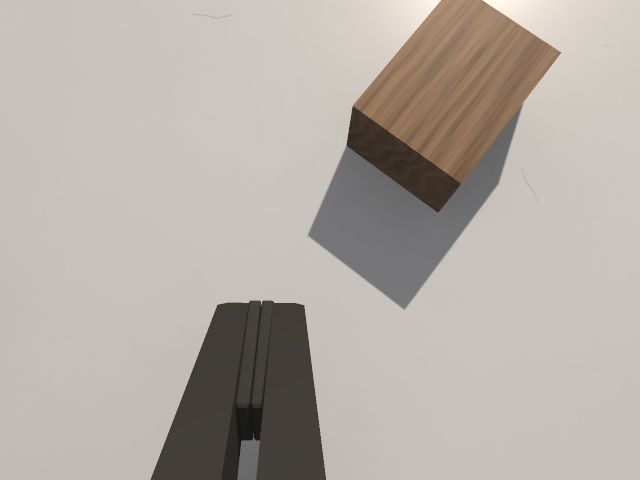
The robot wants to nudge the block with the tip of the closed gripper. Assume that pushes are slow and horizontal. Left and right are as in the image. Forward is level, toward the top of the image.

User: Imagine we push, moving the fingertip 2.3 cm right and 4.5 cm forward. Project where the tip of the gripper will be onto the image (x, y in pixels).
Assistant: (369, 117)

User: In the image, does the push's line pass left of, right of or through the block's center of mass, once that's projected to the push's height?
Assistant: Left of it

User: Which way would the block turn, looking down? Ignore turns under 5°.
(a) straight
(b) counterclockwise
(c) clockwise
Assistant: c

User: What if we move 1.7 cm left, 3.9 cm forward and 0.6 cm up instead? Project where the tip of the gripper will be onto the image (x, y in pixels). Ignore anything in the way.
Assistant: (184, 129)

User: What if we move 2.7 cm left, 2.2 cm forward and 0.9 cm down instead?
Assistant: (152, 226)
